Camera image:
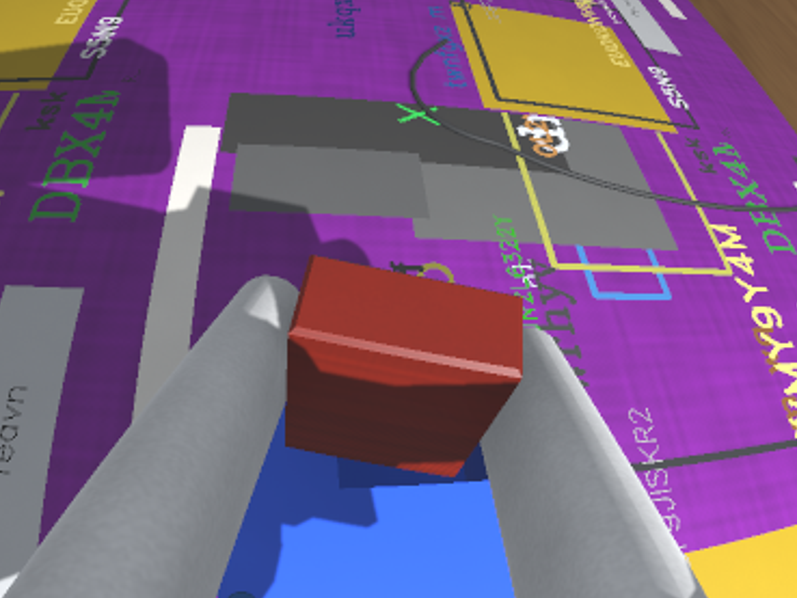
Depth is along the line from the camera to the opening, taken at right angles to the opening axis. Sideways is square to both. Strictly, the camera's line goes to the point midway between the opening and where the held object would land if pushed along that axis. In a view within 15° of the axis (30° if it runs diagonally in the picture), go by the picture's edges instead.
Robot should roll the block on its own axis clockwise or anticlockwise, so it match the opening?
anticlockwise
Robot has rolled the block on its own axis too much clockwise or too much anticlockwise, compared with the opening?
clockwise
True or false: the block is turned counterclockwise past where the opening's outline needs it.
False
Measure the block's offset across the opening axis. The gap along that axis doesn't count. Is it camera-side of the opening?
Yes.
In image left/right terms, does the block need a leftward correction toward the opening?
No
